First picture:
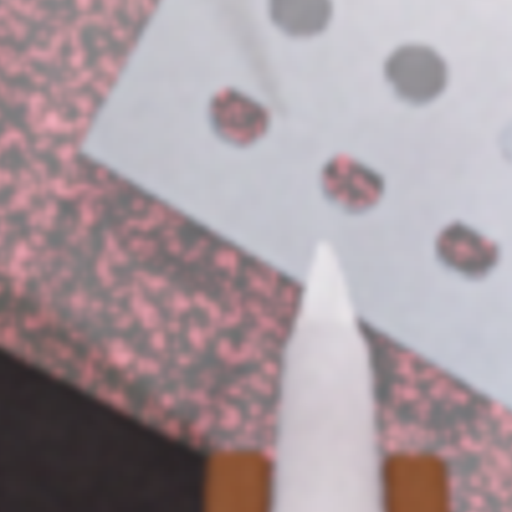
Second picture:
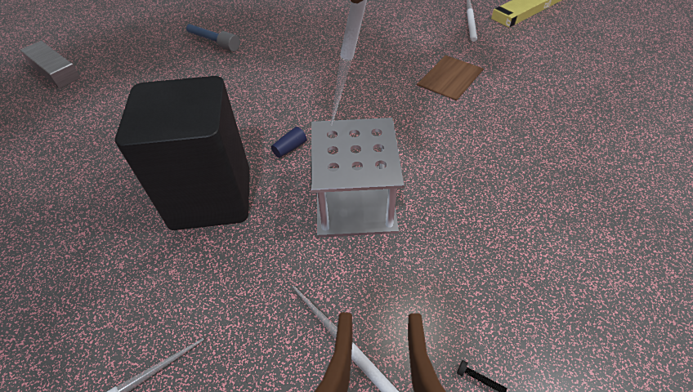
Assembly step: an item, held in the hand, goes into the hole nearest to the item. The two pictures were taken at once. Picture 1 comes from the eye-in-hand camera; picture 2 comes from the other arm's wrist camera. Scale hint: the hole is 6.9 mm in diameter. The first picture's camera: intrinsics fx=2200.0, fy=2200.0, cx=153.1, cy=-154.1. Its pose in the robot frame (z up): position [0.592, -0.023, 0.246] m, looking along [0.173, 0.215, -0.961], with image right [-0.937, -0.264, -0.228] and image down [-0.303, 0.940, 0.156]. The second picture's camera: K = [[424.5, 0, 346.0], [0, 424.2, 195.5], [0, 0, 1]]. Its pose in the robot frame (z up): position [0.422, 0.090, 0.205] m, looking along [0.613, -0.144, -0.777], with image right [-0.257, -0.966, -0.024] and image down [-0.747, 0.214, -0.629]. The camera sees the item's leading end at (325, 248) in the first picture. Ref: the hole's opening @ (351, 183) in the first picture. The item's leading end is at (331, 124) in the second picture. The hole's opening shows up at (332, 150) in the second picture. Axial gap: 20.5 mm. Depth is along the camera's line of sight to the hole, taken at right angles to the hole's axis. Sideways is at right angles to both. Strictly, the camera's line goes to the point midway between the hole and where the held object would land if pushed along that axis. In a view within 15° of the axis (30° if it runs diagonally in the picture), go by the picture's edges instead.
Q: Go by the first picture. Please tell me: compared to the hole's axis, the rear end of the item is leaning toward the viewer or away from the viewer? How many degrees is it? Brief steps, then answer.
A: Tip at (325, 248)
50 mm back along its center line: (326, 372)
If it were straight, that would be at (223, 469)
The difference has a component of 125.9 px toward the viewer
At about 12.37 px/mm, that's 125.9 / 12.37 = 10.2 mm
Its rear end leans asin(10.2 / 50) = 12° that way, so its tip points away from the viewer
So: 12° toward
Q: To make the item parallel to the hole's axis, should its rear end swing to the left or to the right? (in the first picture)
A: Left
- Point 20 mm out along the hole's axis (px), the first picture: (322, 245)
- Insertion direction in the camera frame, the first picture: [0.23, -0.16, 0.96]
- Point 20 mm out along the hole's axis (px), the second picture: (331, 125)
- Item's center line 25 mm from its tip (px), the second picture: (338, 90)
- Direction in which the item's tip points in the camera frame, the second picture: [-0.19, 0.58, 0.79]
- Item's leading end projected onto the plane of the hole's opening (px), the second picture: (333, 150)
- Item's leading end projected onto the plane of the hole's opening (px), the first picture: (355, 183)
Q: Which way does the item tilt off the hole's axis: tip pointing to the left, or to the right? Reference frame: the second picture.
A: Left
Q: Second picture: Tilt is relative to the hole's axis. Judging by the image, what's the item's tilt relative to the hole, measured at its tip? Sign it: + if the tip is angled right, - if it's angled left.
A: -12°
